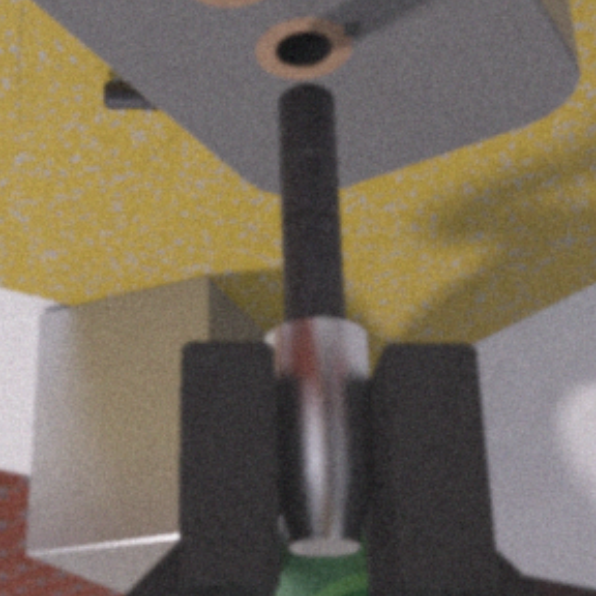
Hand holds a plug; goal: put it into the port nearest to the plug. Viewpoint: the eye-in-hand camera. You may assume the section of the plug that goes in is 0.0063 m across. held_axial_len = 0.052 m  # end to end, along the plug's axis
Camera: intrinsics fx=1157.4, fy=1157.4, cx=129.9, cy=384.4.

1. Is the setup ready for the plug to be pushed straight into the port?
Yes. It's lined up and straight, so push it straight in.
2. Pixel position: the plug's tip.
(305, 94)
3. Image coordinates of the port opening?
(303, 49)
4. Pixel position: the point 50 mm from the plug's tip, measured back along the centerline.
(323, 530)
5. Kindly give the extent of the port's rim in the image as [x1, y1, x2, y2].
[274, 30, 332, 67]
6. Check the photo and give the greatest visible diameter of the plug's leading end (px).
40 px
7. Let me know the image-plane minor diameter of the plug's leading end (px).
24 px
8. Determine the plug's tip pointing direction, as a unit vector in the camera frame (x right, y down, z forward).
[0.02, -0.93, 0.38]
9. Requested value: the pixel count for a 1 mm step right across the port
8.9
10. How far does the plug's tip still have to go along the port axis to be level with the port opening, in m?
0.0062 m
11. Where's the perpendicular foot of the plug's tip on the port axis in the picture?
(305, 94)
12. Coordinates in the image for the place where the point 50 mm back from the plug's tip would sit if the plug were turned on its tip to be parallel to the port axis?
(325, 529)
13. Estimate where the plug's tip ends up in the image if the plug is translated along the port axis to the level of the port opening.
(303, 49)
